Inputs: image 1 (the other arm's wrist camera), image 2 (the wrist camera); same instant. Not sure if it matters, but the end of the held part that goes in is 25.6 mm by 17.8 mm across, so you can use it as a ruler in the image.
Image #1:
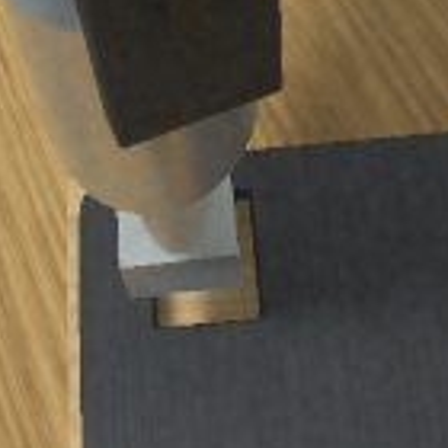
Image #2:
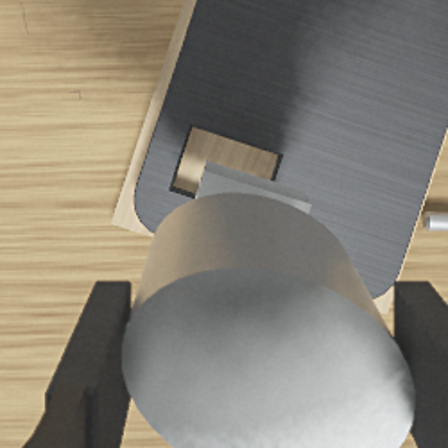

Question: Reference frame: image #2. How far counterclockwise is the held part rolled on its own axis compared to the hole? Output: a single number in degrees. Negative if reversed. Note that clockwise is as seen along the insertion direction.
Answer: 1
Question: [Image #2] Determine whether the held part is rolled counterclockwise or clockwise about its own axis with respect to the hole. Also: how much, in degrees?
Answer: Counterclockwise, 1°
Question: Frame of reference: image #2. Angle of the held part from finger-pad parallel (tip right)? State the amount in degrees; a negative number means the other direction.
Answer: 0
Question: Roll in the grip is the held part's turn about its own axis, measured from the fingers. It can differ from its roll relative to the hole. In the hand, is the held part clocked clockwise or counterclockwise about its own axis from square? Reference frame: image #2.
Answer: Clockwise
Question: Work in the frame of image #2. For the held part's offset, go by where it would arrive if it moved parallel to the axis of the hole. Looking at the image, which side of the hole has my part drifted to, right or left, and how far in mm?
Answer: Right, 4.0 mm
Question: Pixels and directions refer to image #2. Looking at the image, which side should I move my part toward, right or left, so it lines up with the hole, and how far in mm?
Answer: Left, 4.0 mm
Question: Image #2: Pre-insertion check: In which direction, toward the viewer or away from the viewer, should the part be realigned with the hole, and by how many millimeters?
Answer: Toward the viewer, 4.2 mm
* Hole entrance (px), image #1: [203, 256]
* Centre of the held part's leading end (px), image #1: [181, 226]
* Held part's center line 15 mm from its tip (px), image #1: [170, 175]
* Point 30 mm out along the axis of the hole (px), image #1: [186, 163]
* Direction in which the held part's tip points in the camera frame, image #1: [0.02, 0.46, 0.89]
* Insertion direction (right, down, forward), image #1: [0.02, 0.46, 0.89]
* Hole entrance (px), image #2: [226, 172]
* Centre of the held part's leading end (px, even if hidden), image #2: [244, 208]
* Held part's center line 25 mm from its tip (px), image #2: [250, 248]
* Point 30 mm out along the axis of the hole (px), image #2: [228, 206]
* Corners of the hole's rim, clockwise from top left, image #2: [192, 127], [279, 156], [259, 217], [172, 188]
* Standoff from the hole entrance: 0.0199 m
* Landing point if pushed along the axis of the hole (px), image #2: [241, 185]
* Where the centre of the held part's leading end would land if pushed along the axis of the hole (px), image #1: [193, 283]
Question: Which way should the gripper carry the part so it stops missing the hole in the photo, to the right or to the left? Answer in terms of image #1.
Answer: It should carry it to the right.
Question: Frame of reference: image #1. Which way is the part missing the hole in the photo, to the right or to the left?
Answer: It's missing it to the left.
